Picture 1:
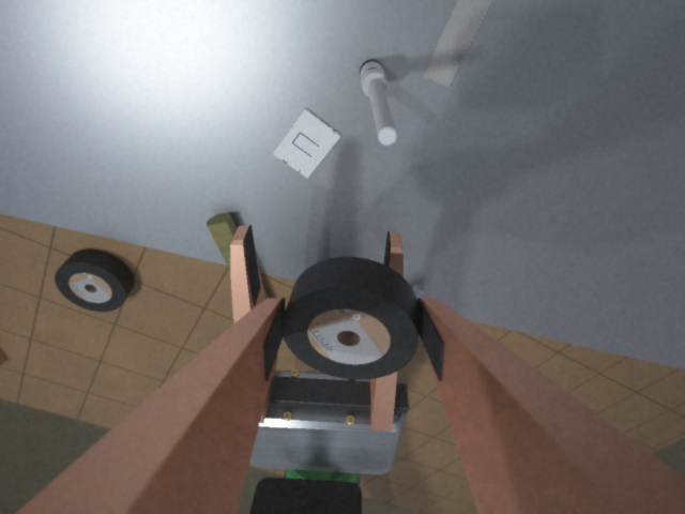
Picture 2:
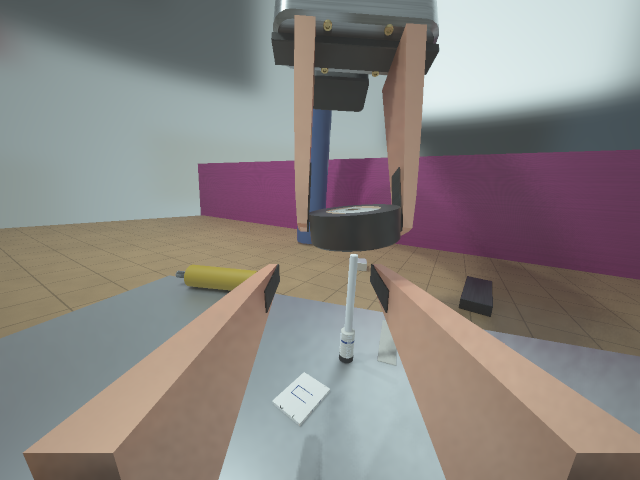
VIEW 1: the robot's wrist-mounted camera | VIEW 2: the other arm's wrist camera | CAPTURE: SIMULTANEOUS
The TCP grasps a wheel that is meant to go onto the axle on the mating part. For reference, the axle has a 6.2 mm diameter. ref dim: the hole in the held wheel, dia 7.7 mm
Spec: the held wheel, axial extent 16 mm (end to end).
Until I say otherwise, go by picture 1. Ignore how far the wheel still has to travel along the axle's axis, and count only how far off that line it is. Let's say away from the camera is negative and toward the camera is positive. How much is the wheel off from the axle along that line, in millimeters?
-51 mm
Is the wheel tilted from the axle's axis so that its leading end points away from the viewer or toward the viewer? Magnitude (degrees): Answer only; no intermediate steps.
0 degrees
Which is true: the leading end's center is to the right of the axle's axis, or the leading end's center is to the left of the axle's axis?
Left
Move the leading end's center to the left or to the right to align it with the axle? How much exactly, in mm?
17 mm right
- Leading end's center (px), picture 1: (353, 304)
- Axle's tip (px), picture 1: (388, 137)
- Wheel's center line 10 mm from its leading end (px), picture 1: (350, 325)
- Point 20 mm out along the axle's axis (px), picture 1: (394, 162)
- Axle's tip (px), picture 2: (354, 254)
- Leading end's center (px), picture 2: (354, 239)
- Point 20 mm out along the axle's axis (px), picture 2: (356, 228)
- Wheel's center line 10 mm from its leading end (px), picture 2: (353, 220)
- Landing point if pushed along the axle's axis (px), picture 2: (351, 280)
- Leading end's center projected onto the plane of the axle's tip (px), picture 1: (352, 265)
